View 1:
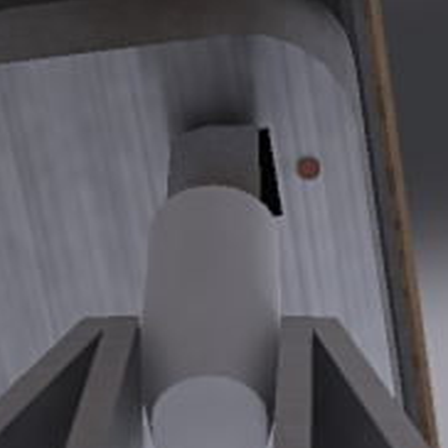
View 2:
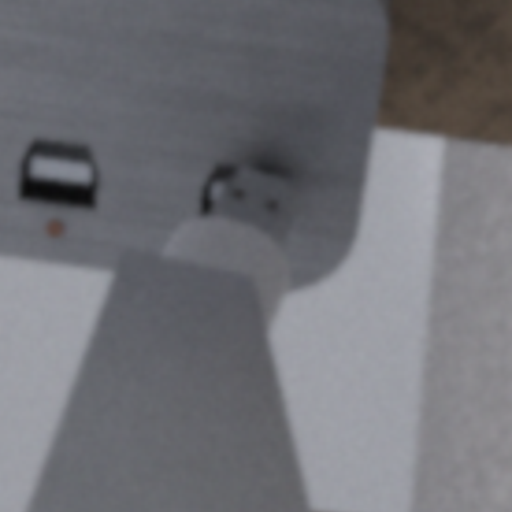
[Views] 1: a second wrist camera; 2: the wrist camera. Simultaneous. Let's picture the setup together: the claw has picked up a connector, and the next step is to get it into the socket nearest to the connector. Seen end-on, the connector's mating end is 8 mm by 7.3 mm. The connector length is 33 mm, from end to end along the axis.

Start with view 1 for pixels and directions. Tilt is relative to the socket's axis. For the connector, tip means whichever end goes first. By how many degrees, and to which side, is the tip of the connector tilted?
4° to the left
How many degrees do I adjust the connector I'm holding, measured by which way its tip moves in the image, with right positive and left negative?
4°
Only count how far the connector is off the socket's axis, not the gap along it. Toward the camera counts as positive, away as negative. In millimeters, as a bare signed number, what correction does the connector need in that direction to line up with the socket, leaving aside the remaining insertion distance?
-2
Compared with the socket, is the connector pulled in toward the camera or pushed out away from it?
Pulled in
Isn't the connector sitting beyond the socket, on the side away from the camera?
No
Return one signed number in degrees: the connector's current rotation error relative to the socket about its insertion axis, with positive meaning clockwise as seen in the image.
8
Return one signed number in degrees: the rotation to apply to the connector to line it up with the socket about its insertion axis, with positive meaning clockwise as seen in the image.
-8
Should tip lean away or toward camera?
away
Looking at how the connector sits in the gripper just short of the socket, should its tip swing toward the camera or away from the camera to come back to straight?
Its tip should swing 8° away from the camera.
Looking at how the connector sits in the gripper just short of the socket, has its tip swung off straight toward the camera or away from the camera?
Its tip has swung 8° toward the camera.
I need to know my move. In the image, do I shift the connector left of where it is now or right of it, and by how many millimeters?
Right of it, 2 mm
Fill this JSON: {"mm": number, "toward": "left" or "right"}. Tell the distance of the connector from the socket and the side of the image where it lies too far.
{"mm": 2, "toward": "left"}
